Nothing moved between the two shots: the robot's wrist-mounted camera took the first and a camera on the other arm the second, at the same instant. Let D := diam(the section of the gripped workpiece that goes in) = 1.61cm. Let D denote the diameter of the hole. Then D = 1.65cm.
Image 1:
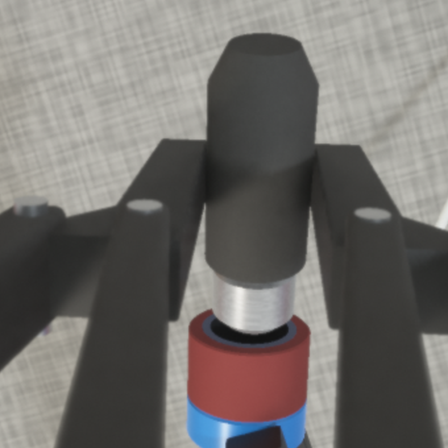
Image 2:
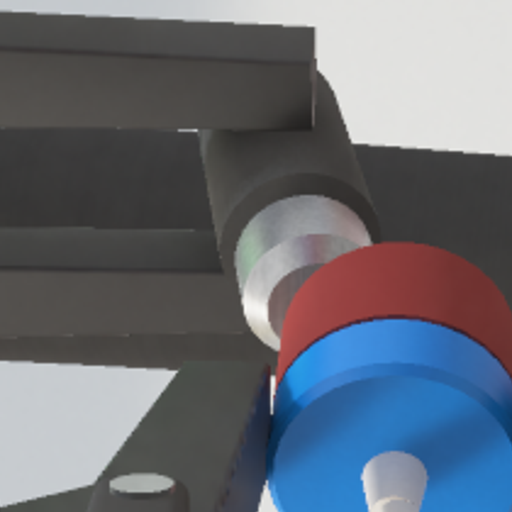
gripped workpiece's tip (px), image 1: [252, 317]
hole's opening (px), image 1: [249, 327]
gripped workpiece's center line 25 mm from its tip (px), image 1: [257, 204]
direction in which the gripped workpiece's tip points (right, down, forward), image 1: [0.00, 0.88, 0.47]
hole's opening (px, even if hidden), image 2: [398, 344]
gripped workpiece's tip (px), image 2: [316, 307]
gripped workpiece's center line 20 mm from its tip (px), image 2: [294, 222]
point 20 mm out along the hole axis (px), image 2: [400, 254]
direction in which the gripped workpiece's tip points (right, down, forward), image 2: [0.11, 0.60, -0.79]
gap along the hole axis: 6.4 mm
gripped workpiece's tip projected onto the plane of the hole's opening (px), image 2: [313, 337]
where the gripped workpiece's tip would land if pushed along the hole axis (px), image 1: [251, 346]

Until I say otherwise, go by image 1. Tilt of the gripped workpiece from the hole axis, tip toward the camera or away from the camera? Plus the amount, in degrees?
10.6° away

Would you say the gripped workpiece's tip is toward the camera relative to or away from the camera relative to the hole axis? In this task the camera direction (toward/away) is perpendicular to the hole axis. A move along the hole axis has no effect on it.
toward

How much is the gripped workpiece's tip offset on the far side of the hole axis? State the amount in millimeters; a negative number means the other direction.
-9.2

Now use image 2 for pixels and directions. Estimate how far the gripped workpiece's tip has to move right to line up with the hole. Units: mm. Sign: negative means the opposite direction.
9.3
